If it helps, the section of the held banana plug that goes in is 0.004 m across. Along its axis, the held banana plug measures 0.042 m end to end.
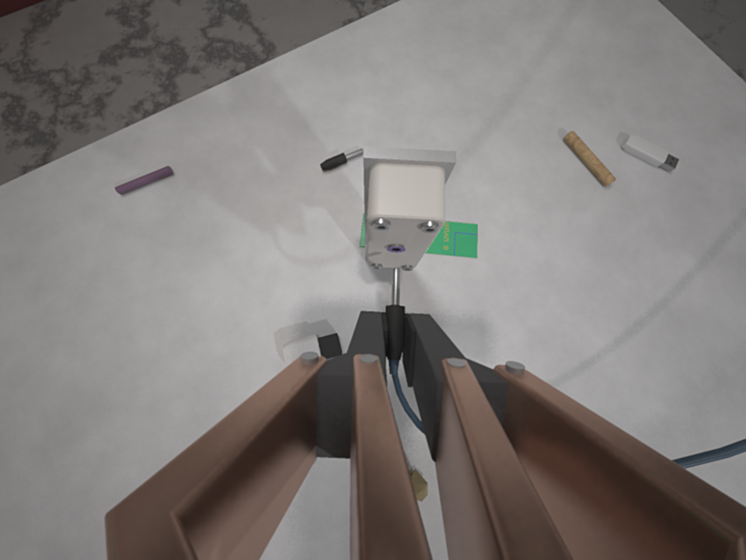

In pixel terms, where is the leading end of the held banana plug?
[396, 268]
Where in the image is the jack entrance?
[396, 249]
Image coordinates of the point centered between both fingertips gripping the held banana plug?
[393, 336]
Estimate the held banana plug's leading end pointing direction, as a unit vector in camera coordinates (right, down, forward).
[0.05, -0.98, 0.21]
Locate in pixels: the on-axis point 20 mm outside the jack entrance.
[395, 291]
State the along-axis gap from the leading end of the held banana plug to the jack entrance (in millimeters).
8.5 mm
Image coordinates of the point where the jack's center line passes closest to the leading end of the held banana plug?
[395, 267]
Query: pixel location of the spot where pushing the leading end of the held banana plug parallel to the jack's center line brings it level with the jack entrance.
[396, 251]
